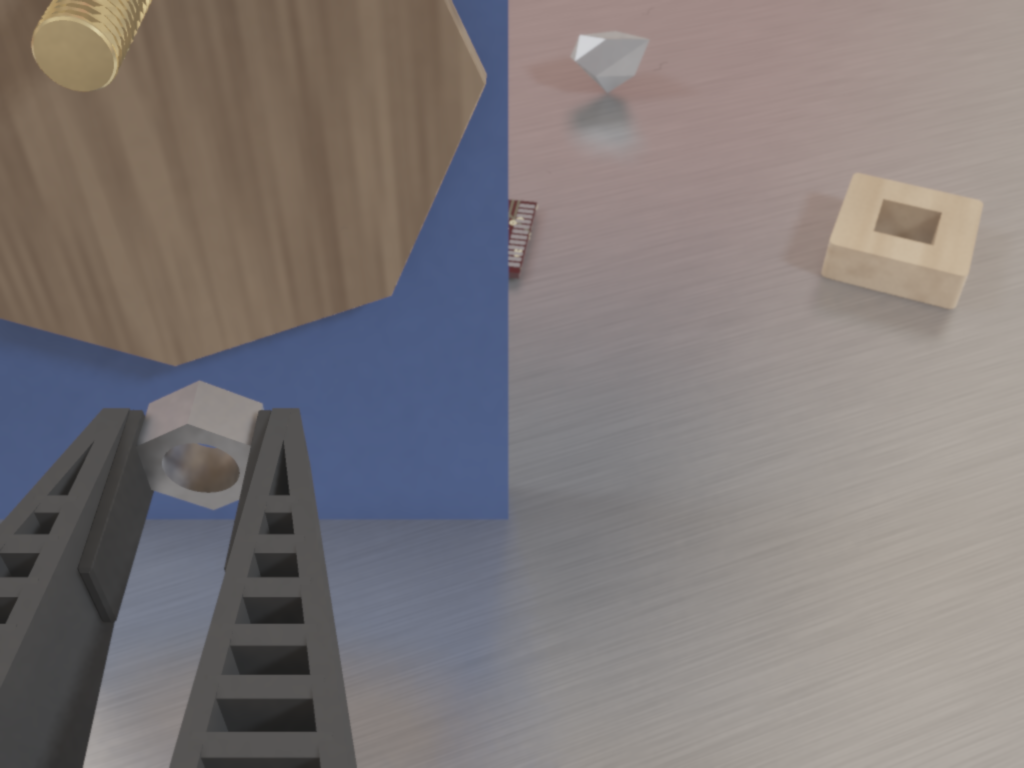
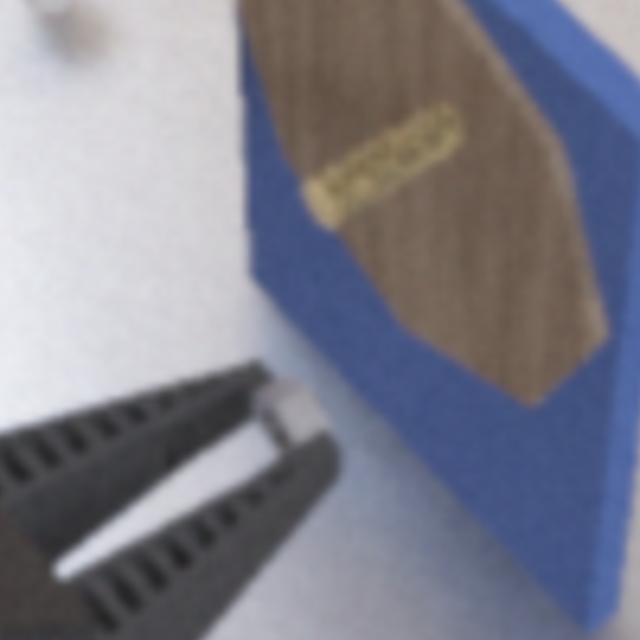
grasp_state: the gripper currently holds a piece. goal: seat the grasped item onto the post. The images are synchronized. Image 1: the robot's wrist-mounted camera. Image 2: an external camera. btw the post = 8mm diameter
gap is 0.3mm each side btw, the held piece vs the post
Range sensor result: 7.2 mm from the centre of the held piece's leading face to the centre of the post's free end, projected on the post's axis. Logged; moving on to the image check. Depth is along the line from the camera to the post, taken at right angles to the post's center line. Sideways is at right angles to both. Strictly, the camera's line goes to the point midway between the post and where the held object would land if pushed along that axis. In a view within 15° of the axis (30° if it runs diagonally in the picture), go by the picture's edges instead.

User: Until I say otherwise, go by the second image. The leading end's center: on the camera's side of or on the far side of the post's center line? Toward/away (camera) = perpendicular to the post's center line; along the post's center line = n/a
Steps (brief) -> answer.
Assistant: The second image: leading end at [309, 411], post at [318, 205]
The first image: leading end at [212, 423], post at [73, 56]
Let g be the gap along the axis, d the offset away from the second image's camera, and s the offset downward in the second image
s ≈ 26.7 mm
In the second image it looks 18.9 mm out along the axis: 0.93 g + 0.37 d - 0.01 s = 18.9
In the first image it looks 28.5 mm out along the axis: 0.57 g + 0.81 d - 0.11 s = 28.5
Solving: g = 7.2 mm, d = 33.8 mm
Answer: far side

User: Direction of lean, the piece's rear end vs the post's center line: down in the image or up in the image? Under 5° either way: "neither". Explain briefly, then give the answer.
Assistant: Leading end at [309, 411]
10 mm back along its center line: [261, 442]
If it were straight, that would be at [261, 442]
The difference has a component of 0.0 px down in the image
At about 6.13 px/mm, that's 0.0 / 6.13 = 0.0 mm
Its rear end leans asin(0.0 / 10) = 0° that way
Answer: neither
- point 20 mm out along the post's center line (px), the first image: [4, 181]
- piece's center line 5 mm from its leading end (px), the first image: [204, 456]
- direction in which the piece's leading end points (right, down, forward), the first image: [0.00, -0.71, 0.70]
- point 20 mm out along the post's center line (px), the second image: [215, 270]
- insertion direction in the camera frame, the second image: [0.79, -0.54, 0.29]
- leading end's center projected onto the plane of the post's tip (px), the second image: [344, 388]
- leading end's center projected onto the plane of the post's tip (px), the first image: [223, 379]
